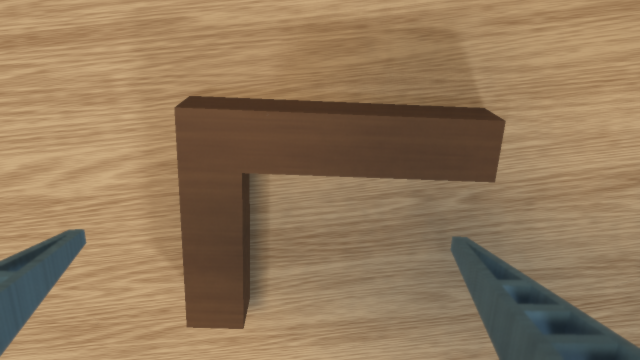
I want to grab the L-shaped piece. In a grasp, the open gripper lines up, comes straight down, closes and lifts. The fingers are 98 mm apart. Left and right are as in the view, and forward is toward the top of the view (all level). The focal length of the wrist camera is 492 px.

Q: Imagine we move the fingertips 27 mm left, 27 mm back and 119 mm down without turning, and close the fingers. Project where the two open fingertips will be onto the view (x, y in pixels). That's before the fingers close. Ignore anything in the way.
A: (141, 180) and (332, 184)

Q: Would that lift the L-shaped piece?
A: Yes

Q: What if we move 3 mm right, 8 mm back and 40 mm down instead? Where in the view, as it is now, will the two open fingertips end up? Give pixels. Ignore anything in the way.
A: (146, 206) and (426, 212)

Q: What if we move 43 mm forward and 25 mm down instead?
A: (99, 60) and (441, 69)

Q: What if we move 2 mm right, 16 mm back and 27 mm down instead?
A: (133, 243) and (430, 249)

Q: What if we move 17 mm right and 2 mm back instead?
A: (148, 242) and (511, 249)

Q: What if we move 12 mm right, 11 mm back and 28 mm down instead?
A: (165, 227) and (462, 233)

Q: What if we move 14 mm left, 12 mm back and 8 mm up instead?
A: (24, 293) and (402, 300)
